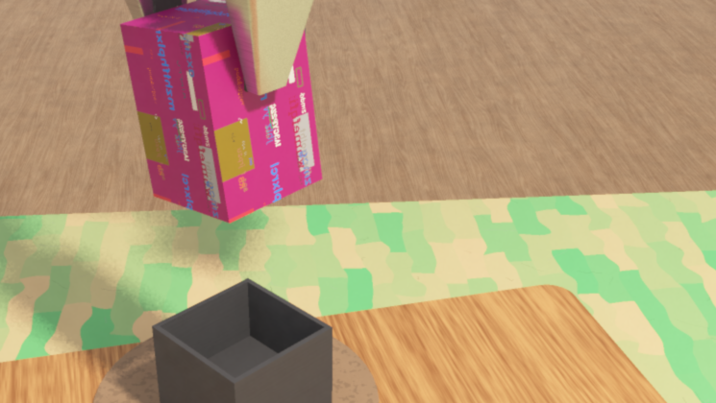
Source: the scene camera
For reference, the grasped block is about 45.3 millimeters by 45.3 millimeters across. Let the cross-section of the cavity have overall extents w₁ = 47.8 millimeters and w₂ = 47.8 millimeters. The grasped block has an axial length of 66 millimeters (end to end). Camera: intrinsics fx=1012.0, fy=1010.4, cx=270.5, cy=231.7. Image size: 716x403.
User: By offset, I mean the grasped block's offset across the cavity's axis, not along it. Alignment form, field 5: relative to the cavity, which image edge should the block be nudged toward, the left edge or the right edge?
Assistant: Left edge
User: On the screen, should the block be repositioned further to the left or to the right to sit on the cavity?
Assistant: It should be repositioned further to the left.
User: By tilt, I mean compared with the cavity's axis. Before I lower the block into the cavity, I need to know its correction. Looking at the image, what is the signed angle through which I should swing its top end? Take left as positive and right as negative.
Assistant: -6°
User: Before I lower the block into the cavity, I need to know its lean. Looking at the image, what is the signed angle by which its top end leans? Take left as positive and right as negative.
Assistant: 6°
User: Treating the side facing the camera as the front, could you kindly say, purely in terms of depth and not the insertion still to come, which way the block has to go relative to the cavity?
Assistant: Toward the back
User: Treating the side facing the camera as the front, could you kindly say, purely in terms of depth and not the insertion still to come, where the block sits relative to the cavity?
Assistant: In front of it
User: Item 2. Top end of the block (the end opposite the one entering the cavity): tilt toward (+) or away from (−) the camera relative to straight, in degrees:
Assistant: -6°
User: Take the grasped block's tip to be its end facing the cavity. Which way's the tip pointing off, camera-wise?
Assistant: Toward the camera.
